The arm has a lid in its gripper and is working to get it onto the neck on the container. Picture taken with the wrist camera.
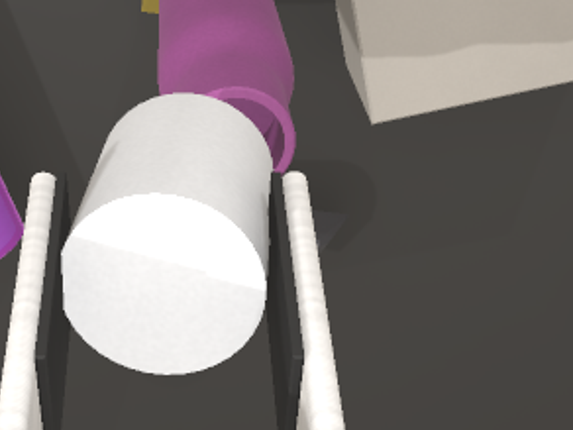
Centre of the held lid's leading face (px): [186, 173]
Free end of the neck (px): [235, 144]
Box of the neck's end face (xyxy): [174, 87, 295, 198]
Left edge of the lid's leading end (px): [102, 177]
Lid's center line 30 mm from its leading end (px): [161, 283]
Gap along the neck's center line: 17 mm
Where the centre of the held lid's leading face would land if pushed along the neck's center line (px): [184, 125]

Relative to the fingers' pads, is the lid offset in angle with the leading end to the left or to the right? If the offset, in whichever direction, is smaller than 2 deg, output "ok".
Right

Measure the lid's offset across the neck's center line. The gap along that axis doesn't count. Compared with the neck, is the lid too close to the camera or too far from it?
Too close
